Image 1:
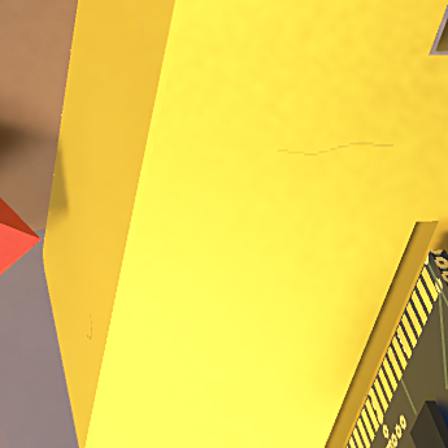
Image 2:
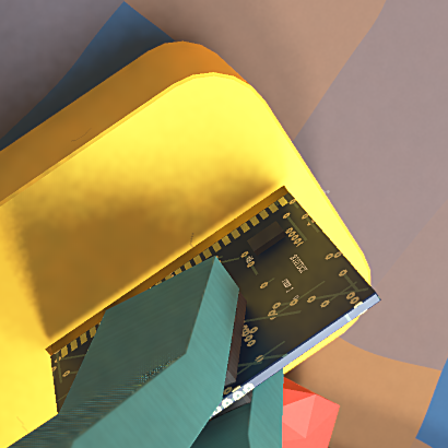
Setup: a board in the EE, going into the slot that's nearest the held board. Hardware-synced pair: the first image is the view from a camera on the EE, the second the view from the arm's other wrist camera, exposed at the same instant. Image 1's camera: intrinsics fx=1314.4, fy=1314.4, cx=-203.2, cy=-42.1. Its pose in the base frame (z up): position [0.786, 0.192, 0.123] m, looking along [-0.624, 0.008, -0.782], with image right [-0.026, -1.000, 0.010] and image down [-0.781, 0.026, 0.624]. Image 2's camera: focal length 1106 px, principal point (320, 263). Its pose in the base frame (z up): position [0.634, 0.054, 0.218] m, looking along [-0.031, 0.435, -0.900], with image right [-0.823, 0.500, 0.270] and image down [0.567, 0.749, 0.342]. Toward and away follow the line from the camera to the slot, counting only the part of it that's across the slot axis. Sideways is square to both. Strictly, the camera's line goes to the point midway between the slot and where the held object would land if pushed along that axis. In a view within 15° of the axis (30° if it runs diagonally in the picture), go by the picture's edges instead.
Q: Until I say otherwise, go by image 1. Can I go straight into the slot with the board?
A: Yes. It's lined up and straight, so guide it straight in.
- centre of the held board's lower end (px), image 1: (375, 390)
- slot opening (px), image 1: (367, 366)
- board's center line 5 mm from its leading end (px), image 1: (391, 429)
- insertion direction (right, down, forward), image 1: [-0.01, -0.62, 0.78]
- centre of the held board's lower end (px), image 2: (172, 276)
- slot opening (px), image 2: (168, 271)
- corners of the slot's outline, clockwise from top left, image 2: (44, 349), (284, 184), (290, 195), (52, 358)
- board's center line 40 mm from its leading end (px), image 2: (214, 374)
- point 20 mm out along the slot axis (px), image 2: (186, 314)
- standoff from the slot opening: 3.0 mm
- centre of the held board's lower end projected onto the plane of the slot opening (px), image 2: (170, 270)
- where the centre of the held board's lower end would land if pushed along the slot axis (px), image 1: (366, 367)
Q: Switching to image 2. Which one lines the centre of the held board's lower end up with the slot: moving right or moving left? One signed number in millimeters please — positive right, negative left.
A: -0.3
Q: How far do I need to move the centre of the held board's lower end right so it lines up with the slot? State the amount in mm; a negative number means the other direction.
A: -0.3
